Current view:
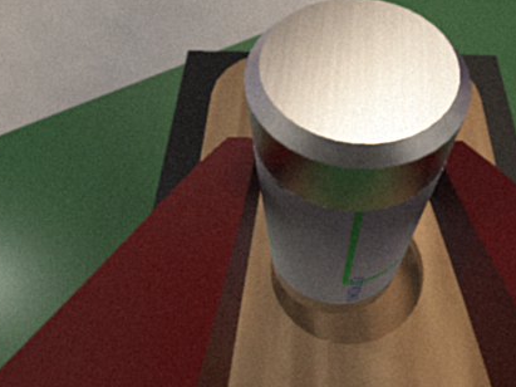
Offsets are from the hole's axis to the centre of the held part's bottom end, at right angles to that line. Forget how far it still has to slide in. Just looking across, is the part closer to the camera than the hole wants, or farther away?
closer

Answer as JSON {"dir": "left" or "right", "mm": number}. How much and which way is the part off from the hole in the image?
{"dir": "left", "mm": 3.3}

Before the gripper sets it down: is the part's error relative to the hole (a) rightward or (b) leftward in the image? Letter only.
b
